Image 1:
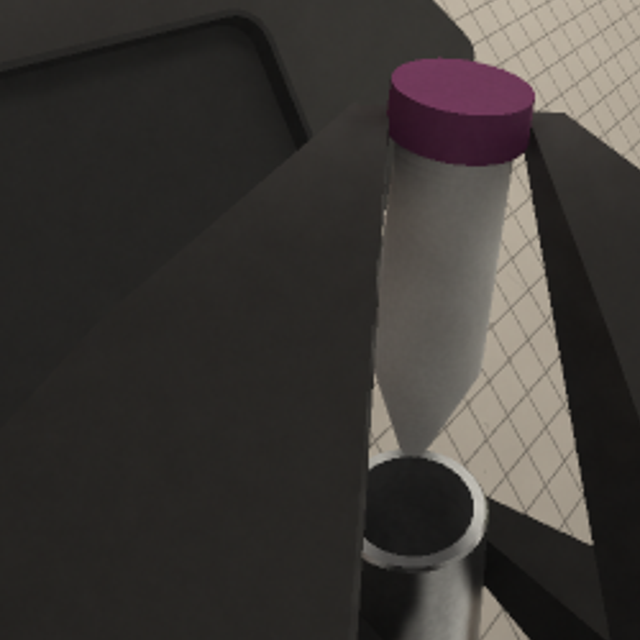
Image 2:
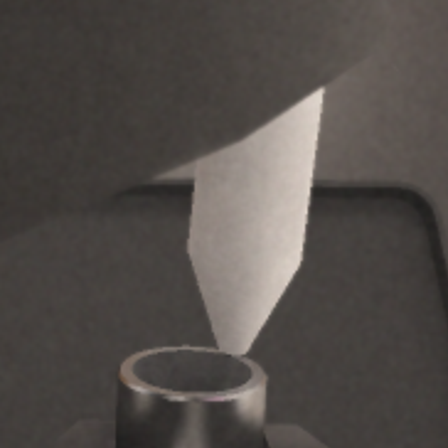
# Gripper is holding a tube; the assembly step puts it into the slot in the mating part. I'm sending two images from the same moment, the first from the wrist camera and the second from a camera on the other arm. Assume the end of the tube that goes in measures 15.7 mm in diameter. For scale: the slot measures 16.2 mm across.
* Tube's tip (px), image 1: [413, 445]
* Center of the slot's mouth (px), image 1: [411, 503]
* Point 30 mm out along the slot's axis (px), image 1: [422, 295]
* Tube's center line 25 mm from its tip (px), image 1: [435, 284]
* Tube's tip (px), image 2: [232, 350]
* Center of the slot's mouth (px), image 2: [191, 370]
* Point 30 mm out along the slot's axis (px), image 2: [200, 147]
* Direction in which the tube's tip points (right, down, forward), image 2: [-0.09, 0.97, 0.22]
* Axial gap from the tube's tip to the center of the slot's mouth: 0.3 mm
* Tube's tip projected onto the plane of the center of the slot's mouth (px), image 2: [232, 352]
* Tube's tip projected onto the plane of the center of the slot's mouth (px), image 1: [412, 447]
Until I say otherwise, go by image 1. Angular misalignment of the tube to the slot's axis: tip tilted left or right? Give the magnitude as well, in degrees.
4° left
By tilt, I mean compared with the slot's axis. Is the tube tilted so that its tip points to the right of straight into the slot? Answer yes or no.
no
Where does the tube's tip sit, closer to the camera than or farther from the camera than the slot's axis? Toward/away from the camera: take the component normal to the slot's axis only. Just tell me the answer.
Farther
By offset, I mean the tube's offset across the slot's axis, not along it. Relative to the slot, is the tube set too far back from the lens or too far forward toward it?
Too far back from the lens, 9.8 mm.
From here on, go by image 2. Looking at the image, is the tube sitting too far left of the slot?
No
